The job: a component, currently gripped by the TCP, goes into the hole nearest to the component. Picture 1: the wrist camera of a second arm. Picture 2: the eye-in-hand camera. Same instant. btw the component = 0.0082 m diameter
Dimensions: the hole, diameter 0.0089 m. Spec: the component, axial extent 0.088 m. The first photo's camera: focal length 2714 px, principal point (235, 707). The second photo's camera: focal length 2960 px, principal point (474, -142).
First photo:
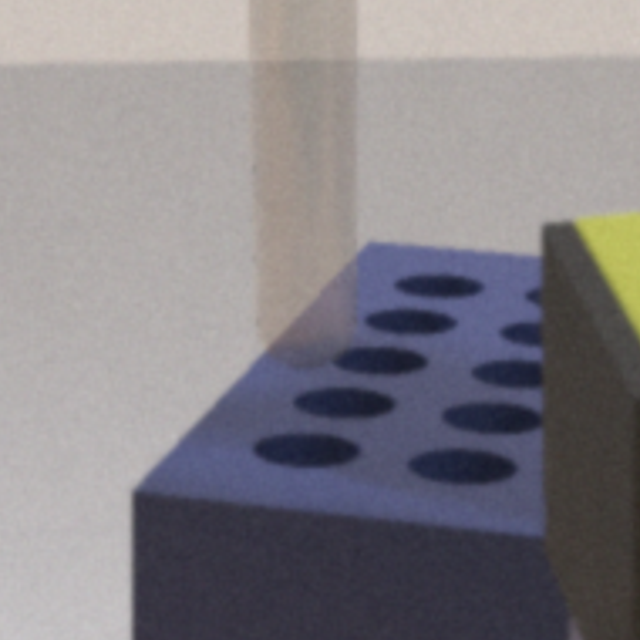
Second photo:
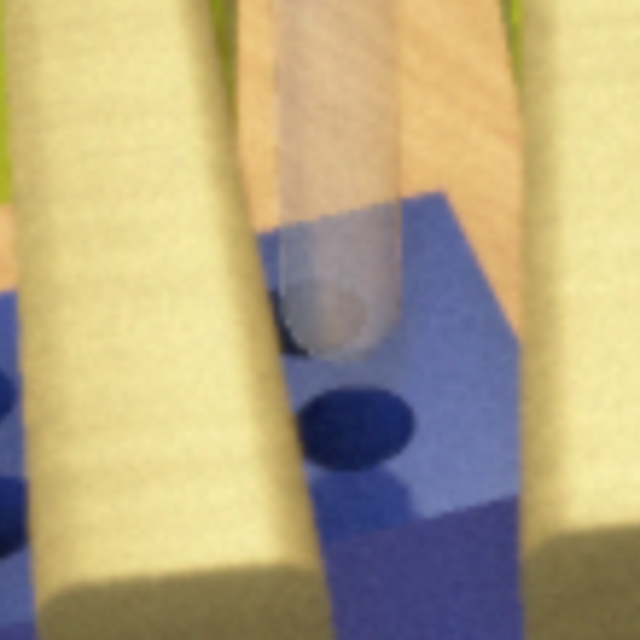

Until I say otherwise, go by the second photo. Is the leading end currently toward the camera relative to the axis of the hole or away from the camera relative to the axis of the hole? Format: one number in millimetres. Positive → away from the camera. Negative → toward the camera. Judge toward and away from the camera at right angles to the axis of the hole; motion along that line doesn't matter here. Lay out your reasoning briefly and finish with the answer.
The second photo: leading end at (343, 348), hole at (351, 427)
The first photo: leading end at (306, 365), hole at (306, 450)
Let g be the gap along the axis, d the offset away from the second photo's camera, and s the offset to the right in the second photo
s ≈ 0.0 mm
In the second photo it looks 5.3 mm out along the axis: 0.76 g + 0.64 d = 5.3
In the first photo it looks 6.7 mm out along the axis: 0.95 g - 0.14 d - 0.29 s = 6.7
Solving: g = 7.0 mm, d = -0.1 mm
=> -0.1
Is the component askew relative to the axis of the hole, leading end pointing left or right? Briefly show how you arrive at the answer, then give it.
Leading end at (343, 348)
20 mm back along its center line: (337, 102)
If it were straight, that would be at (315, 103)
The difference has a component of 21.4 px right
At about 15.62 px/mm, that's 21.4 / 15.62 = 1.4 mm
Its rear end leans asin(1.4 / 20) = 4° that way, so its leading end points left
=> Left
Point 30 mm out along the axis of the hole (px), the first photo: (316, 76)
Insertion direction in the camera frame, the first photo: [-0.01, 0.91, 0.41]
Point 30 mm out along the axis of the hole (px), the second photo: (311, 63)
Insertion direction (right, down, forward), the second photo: [0.07, 0.87, 0.49]
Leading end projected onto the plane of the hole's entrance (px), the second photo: (352, 429)
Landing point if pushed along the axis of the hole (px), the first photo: (304, 449)
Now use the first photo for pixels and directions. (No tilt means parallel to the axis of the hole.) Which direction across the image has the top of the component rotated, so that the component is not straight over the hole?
Left
